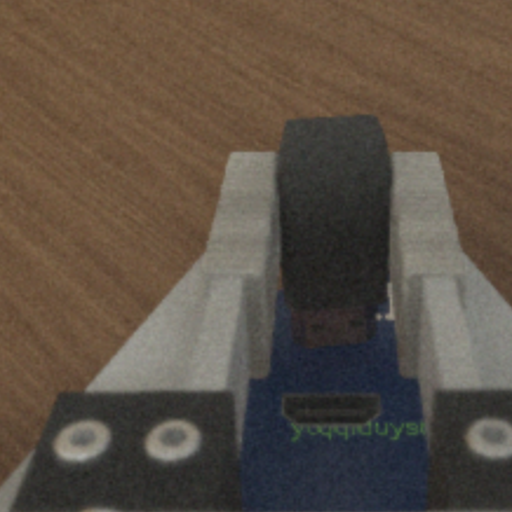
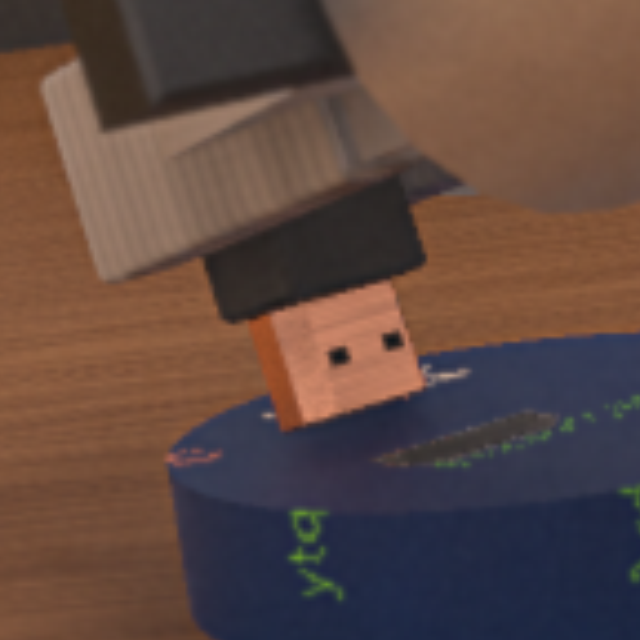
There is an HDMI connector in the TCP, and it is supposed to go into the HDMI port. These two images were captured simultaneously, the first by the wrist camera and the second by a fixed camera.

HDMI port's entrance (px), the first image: (331, 410)
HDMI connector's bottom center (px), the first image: (334, 338)
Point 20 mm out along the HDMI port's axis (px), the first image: (330, 329)
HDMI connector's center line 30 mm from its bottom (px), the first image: (334, 176)
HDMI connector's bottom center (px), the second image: (364, 409)
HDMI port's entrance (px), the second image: (475, 440)
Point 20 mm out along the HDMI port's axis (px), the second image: (430, 169)
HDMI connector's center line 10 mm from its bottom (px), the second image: (323, 283)
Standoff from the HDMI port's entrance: 1 mm
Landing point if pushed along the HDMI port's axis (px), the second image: (366, 421)
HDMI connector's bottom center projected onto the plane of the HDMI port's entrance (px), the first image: (334, 341)

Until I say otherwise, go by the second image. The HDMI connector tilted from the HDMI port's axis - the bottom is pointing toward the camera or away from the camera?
Toward

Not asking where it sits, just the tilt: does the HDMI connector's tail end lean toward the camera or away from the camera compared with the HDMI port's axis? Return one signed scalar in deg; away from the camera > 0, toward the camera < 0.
12

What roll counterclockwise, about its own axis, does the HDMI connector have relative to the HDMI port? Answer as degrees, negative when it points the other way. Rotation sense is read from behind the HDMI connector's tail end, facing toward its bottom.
9

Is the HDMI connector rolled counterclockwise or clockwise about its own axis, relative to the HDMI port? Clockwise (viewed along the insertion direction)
Counterclockwise

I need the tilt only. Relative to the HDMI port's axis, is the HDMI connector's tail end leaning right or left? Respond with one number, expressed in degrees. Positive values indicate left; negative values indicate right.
9

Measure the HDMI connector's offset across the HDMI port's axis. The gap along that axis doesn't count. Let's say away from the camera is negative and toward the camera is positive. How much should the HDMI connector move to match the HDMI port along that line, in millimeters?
+11 mm

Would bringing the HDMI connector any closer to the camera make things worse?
No

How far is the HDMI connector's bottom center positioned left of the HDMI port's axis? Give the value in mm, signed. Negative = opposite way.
8

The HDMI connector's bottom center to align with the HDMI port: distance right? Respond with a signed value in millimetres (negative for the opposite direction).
8
